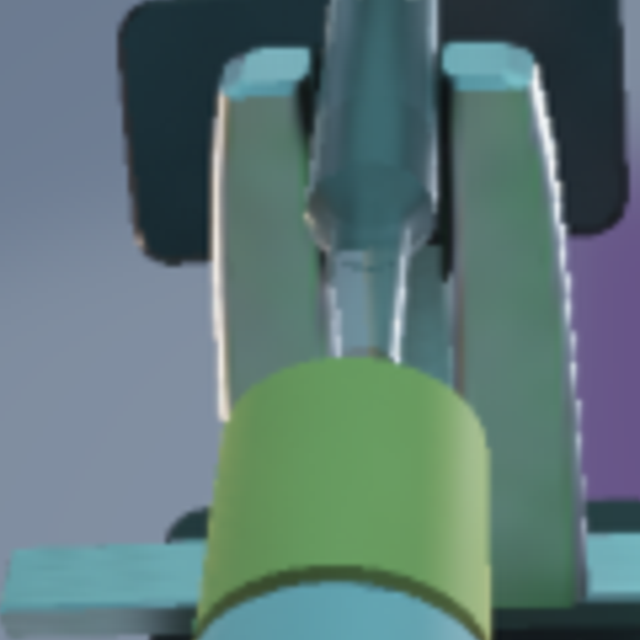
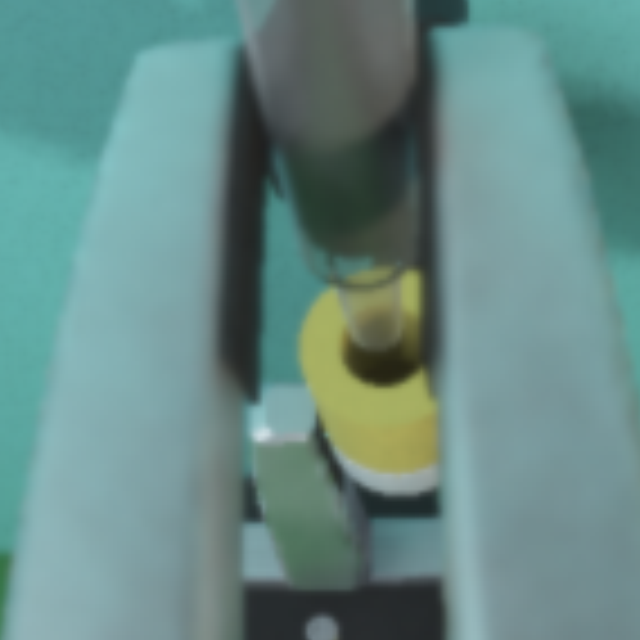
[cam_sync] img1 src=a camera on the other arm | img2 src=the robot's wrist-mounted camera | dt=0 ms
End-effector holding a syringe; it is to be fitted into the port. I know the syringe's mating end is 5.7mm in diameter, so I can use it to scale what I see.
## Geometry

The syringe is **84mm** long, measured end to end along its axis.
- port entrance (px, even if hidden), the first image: (353, 456)
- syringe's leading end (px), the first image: (363, 372)
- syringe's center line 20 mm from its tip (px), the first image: (371, 192)
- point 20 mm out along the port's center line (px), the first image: (368, 249)
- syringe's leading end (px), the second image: (375, 325)
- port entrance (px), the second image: (384, 345)
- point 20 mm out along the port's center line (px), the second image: (364, 247)
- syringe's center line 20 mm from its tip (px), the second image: (357, 213)
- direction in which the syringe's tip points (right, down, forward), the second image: [-0.06, 0.53, 0.84]
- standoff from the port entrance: 10 mm
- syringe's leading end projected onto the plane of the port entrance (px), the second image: (385, 367)
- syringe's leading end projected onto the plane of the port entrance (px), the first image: (356, 481)

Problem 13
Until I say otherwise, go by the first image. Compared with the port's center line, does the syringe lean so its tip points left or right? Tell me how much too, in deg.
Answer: 1 degree right

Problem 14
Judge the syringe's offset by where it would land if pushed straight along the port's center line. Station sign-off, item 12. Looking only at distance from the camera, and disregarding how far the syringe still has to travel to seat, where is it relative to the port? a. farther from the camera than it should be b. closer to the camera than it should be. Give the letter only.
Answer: a

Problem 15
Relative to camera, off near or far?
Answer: Far
